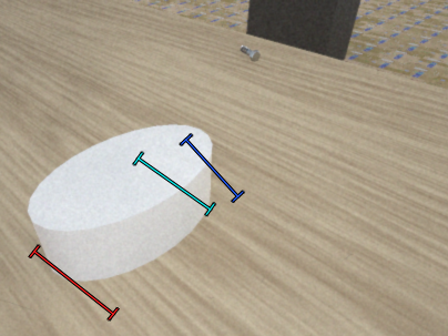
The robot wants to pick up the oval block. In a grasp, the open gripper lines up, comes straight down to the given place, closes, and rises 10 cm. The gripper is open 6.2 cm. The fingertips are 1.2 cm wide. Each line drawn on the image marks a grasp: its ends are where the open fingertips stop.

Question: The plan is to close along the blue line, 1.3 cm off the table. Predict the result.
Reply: A finger catches its edge, and pushes it aside.
